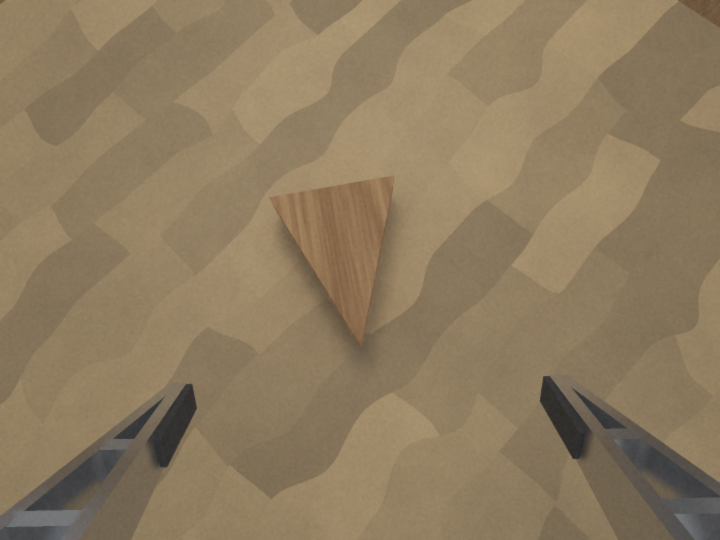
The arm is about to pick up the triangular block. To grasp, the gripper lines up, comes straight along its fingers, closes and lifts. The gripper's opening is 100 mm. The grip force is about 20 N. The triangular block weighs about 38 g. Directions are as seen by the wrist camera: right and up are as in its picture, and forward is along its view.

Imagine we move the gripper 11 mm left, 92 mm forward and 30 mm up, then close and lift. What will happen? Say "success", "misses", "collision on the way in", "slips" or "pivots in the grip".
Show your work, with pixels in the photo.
Open fingertips: (241, 283) and (444, 278)
Their height above the table: 12 mm
Way in: clear.
The fingers overlap it by 21 mm from their tips.
Width at the pads: 28 mm
Once gripped, the pads press on it about 20° from head-on.
Weight: about 38 g
Center of mass: (342, 244)
The pads can hold that.
Answer: success
